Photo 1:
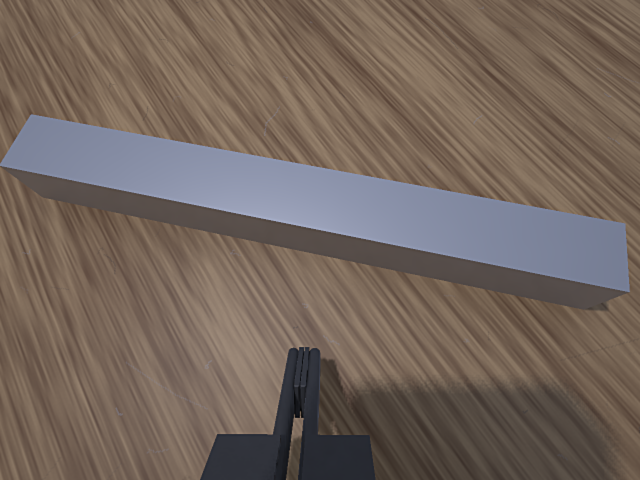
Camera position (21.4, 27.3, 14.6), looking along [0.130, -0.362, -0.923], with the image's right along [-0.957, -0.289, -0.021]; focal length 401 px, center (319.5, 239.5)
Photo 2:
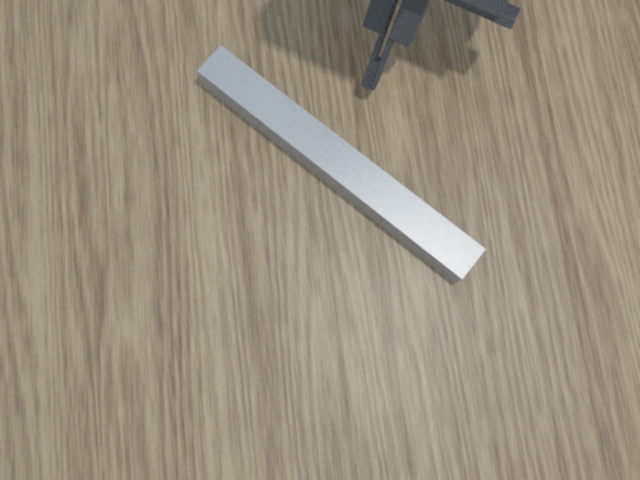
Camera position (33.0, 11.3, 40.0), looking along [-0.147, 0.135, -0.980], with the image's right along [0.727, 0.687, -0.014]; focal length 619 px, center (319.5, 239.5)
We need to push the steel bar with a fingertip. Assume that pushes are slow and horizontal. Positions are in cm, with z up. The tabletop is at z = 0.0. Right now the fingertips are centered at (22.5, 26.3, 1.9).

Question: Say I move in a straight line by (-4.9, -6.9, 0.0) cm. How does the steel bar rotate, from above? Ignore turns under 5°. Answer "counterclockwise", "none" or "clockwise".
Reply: counterclockwise
